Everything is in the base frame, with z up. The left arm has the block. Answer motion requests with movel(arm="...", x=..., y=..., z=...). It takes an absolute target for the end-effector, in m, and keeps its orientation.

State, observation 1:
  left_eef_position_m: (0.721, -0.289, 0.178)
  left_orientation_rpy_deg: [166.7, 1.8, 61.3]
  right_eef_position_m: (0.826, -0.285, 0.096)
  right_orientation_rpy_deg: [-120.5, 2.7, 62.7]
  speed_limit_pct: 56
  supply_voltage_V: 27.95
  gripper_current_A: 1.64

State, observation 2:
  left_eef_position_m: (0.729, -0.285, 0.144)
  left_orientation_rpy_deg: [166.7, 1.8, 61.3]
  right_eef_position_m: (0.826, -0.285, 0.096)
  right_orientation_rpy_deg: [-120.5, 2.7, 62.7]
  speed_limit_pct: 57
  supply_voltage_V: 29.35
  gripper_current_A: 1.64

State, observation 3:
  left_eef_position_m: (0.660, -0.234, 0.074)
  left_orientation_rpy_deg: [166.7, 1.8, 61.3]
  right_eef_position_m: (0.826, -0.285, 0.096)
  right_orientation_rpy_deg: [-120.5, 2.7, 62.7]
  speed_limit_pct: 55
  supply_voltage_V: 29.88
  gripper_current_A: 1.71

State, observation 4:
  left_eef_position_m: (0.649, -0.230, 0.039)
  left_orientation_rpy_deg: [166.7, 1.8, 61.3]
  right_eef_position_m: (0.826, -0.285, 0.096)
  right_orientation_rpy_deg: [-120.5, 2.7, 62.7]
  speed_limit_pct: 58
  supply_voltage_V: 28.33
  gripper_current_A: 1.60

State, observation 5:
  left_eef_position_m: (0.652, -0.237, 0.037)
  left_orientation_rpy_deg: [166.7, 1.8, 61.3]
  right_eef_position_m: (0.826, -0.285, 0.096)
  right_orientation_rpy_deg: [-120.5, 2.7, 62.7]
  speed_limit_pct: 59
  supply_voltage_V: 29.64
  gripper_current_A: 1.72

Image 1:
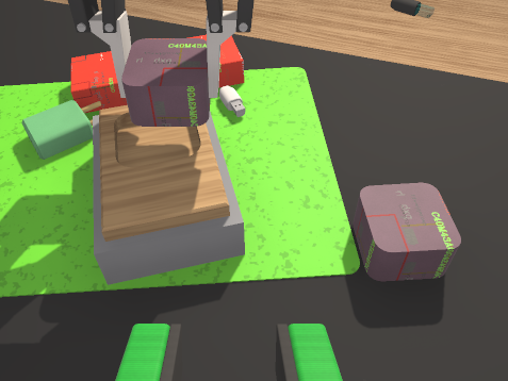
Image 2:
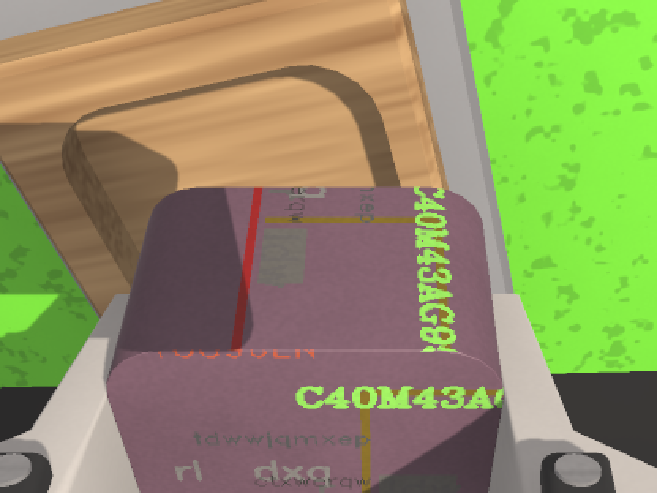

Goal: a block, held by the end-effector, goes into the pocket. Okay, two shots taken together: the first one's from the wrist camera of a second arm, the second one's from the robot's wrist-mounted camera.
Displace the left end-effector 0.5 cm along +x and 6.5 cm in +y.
movel(arm="left", x=0.657, y=-0.172, z=0.037)
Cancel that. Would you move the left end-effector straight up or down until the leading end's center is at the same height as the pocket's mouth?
movel(arm="left", x=0.652, y=-0.237, z=0.013)
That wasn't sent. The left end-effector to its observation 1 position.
movel(arm="left", x=0.721, y=-0.289, z=0.178)
